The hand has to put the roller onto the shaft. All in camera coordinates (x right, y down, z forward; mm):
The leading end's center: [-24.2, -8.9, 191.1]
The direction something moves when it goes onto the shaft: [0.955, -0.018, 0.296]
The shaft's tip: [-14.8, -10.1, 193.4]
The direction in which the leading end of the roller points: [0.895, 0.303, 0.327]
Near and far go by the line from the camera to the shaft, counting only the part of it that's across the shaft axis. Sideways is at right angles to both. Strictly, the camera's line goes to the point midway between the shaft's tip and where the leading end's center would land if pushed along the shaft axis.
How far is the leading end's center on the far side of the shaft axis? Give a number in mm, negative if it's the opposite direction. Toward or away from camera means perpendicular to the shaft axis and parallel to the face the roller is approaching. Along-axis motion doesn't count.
0.5
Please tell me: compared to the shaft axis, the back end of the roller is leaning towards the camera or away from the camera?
Towards
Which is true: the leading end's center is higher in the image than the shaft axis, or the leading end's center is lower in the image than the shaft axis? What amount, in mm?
1.1 mm lower
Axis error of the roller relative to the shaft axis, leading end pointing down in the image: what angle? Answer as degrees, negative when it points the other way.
18.8
